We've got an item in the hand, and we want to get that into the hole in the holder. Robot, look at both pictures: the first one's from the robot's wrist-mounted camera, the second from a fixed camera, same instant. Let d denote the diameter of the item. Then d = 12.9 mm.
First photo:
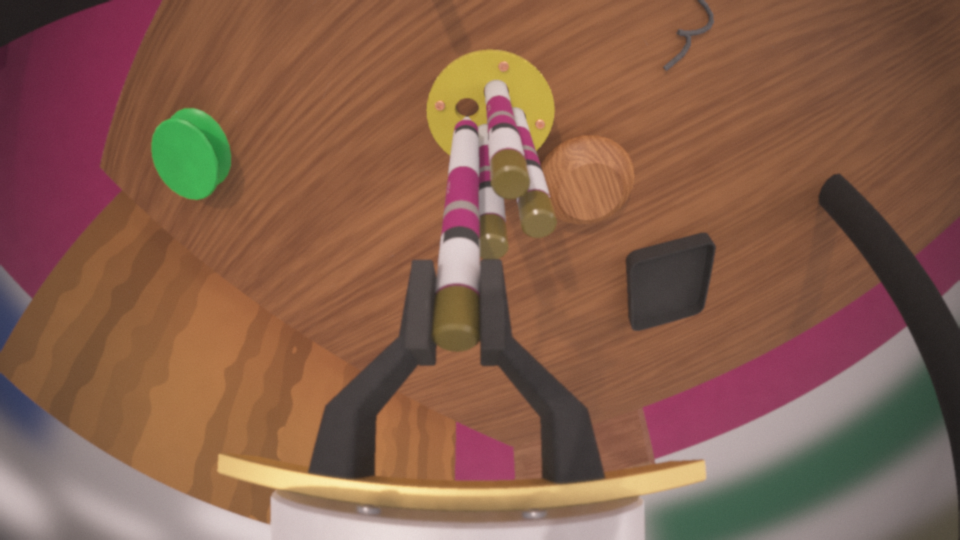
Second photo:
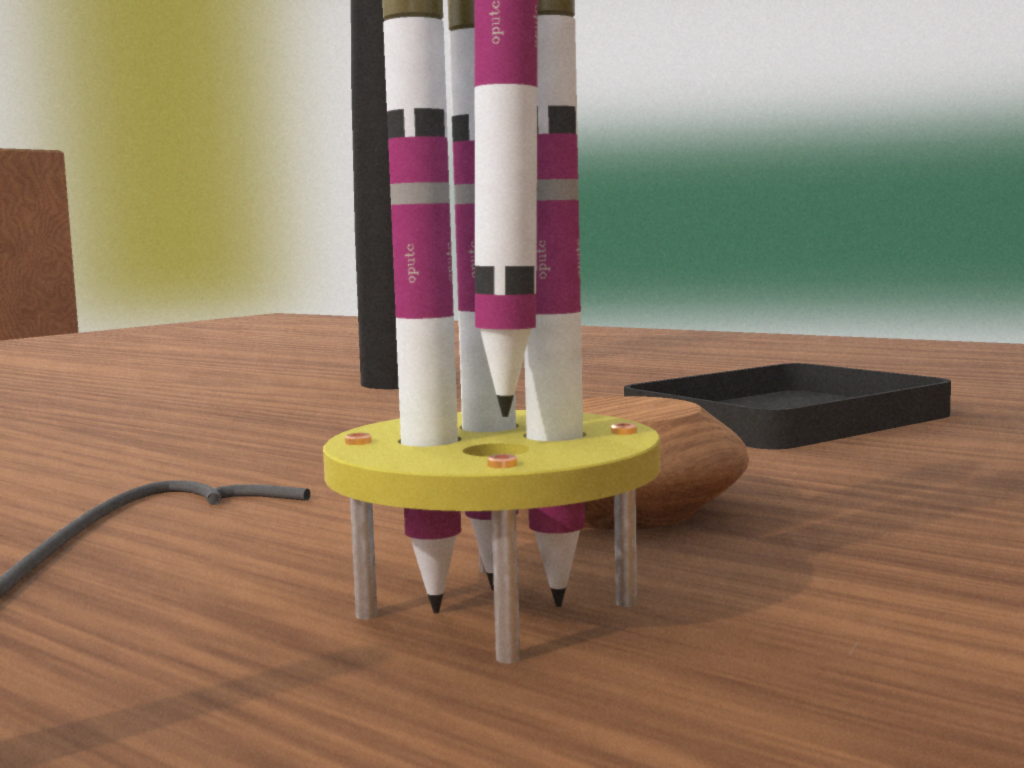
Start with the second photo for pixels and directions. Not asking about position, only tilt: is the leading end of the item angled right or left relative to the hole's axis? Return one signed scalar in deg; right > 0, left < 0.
-1.8
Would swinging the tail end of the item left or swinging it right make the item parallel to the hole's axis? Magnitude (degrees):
left, 1.8°
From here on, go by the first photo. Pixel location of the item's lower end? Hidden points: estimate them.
(467, 116)
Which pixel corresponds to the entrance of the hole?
(467, 109)
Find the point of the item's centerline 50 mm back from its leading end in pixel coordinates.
(464, 157)
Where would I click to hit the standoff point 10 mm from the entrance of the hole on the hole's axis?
(466, 115)
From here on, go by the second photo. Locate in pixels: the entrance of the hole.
(496, 449)
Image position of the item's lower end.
(505, 416)
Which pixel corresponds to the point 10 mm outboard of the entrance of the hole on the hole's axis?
(494, 403)
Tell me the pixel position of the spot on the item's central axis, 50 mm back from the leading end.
(505, 180)
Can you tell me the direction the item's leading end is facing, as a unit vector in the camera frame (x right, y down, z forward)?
[0.00, 0.99, 0.13]
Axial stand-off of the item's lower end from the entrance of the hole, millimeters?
7 mm
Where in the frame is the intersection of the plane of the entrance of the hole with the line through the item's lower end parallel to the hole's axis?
(506, 448)
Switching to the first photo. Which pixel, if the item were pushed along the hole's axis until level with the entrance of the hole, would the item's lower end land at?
(467, 112)
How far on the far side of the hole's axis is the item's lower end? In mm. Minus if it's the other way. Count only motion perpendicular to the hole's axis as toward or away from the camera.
2
